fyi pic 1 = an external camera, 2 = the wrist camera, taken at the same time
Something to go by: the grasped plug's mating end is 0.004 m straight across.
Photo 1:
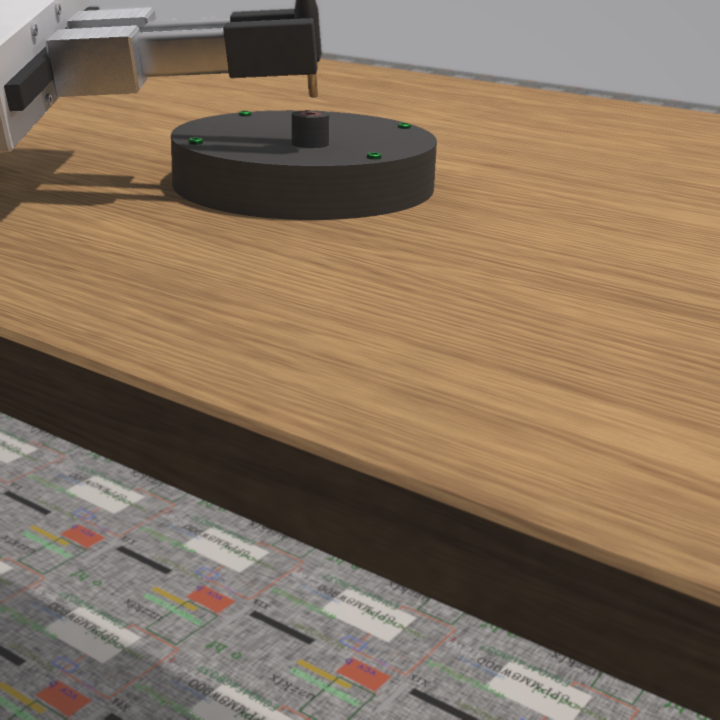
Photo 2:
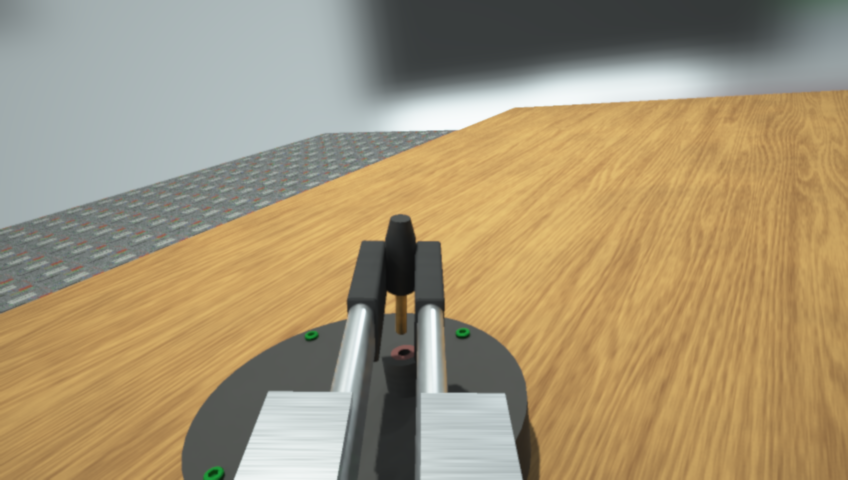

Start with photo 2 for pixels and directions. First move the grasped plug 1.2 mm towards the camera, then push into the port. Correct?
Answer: Not yet. Tilt the grasped plug's top 7° left and 6° away from the camera, pivoting on its bottom. Then make that move, and push it straight in.
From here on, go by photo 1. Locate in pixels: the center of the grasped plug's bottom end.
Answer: (313, 96)
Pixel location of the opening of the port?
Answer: (310, 113)
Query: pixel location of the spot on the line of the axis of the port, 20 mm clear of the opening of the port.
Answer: (311, 65)
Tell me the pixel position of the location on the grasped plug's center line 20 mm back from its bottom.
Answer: (309, 49)
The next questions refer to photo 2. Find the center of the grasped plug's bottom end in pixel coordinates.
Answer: (401, 332)
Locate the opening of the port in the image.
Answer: (404, 352)
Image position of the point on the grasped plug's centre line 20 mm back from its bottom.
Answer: (401, 282)
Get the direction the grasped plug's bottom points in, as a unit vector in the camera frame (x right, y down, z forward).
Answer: [-0.01, 0.91, 0.42]
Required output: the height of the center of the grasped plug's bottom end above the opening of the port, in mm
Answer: 7.3
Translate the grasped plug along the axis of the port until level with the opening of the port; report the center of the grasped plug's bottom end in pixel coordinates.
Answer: (404, 350)
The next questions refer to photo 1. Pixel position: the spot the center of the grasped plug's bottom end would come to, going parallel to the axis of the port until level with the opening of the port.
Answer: (313, 113)
